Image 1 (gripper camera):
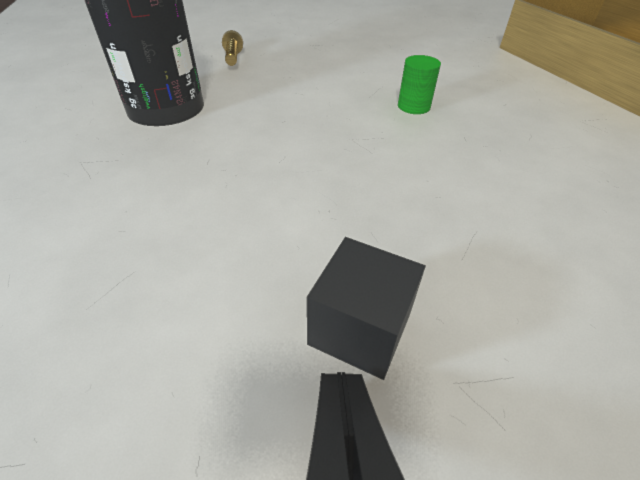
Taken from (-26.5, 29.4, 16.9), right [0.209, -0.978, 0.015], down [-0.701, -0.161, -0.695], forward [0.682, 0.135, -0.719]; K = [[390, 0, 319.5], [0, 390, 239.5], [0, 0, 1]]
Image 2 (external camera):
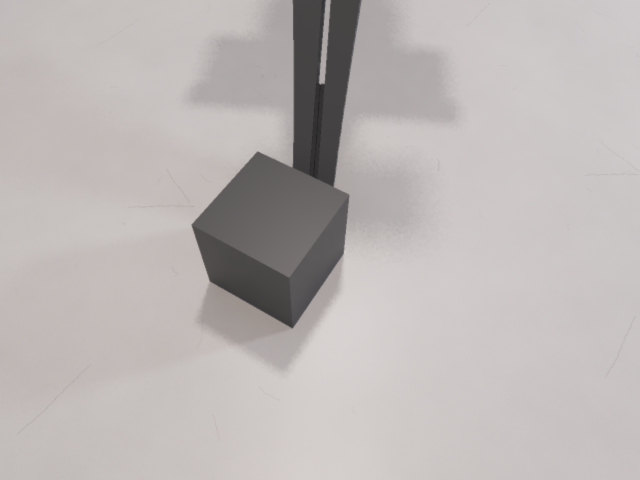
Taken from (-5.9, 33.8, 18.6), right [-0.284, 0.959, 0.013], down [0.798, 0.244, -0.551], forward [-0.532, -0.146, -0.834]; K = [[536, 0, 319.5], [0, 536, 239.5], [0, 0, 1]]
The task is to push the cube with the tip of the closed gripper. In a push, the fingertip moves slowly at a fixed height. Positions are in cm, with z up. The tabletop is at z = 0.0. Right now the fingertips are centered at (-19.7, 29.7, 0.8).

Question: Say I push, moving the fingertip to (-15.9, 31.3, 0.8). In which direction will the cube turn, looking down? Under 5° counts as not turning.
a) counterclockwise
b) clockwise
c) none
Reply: b

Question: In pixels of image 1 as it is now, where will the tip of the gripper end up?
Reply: (321, 310)

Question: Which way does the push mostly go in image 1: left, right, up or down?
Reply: up

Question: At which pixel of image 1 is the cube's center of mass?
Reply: (364, 306)
